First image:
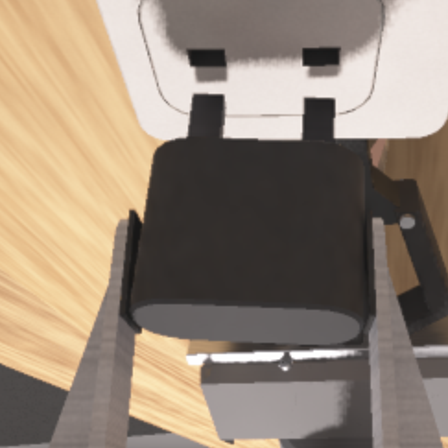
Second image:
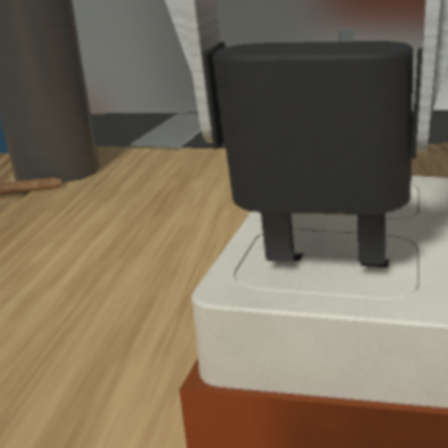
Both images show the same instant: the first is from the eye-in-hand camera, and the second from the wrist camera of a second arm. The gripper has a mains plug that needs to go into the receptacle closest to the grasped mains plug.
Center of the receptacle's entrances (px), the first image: (264,57)
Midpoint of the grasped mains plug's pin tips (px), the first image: (264,100)
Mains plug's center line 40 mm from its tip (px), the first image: (250,284)
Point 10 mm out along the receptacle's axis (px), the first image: (263,98)
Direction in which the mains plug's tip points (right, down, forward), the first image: [0.04, -0.92, 0.40]
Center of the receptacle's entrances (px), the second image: (331,259)
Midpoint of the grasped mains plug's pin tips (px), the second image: (326,259)
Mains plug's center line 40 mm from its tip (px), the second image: (316,87)
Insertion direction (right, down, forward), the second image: [-0.03, 0.90, 0.44]
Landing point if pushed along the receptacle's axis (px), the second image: (325,273)
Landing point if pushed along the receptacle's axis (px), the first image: (264,85)
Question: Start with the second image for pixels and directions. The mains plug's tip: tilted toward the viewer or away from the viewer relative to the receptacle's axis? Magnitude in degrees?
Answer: Away, 1 degree
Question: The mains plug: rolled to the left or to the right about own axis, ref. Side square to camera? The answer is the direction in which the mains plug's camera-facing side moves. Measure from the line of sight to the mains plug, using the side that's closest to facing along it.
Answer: Left
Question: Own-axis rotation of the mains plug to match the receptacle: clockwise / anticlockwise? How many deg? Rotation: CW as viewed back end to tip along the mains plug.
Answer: 0 degrees
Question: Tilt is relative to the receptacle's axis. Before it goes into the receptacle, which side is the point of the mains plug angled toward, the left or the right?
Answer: It's angled toward the right.
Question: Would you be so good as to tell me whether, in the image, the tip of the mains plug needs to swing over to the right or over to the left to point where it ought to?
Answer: It needs to swing 4° over to the left.
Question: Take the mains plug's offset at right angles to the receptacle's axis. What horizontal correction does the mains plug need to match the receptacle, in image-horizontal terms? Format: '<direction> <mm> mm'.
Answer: right 1.3 mm
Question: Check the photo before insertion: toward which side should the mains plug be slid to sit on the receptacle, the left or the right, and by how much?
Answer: The right, 1.3 mm
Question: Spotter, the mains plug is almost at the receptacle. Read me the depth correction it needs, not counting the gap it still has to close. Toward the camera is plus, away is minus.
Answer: -7.7 mm
